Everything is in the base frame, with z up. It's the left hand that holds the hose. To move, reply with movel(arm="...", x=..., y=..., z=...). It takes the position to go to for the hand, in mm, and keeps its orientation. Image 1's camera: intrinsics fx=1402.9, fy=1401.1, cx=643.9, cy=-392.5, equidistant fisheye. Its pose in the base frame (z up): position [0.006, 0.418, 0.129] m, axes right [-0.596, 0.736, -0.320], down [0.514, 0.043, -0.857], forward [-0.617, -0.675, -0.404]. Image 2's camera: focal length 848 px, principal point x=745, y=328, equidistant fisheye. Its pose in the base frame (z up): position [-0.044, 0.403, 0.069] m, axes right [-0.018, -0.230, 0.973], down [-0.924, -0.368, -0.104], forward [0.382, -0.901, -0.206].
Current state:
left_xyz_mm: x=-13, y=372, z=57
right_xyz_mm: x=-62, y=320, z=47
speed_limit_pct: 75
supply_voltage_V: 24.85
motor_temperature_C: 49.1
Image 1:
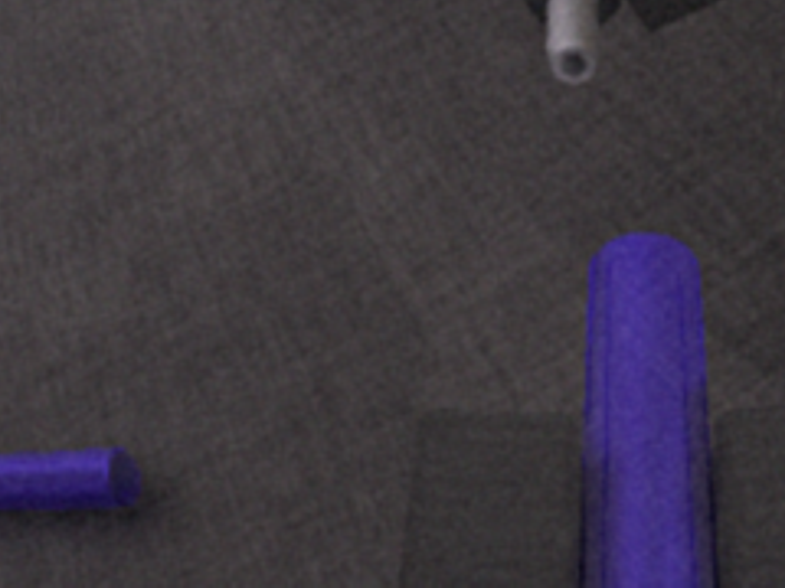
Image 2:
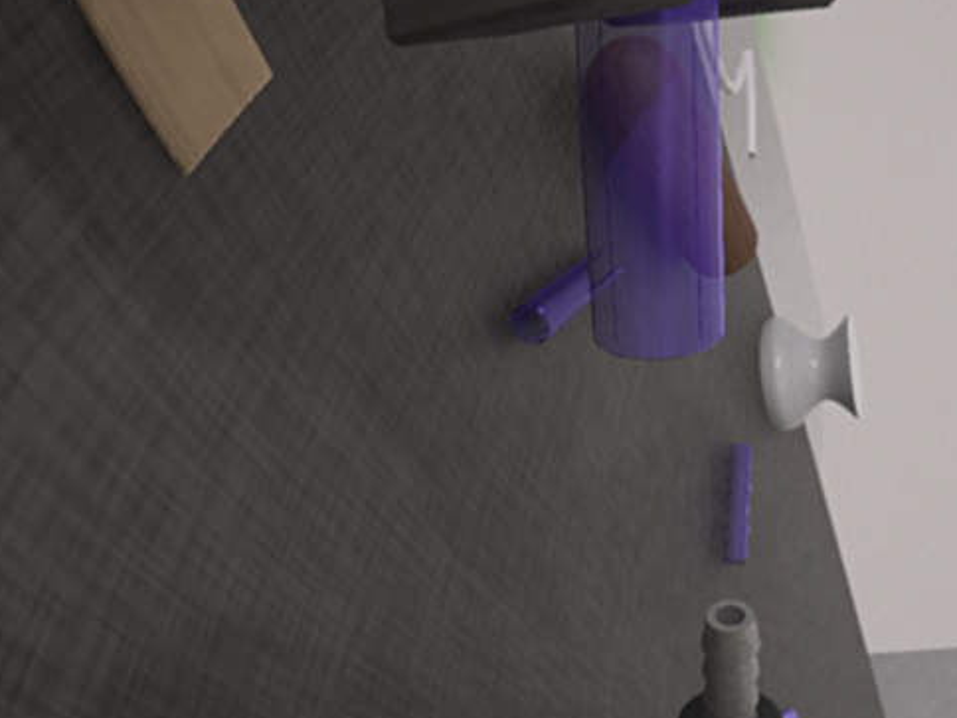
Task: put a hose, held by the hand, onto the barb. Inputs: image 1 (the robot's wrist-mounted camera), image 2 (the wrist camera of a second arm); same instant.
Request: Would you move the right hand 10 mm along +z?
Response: movel(arm="right", x=-62, y=320, z=57)

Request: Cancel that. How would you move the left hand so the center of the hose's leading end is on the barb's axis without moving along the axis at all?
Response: movel(arm="left", x=-11, y=369, z=61)
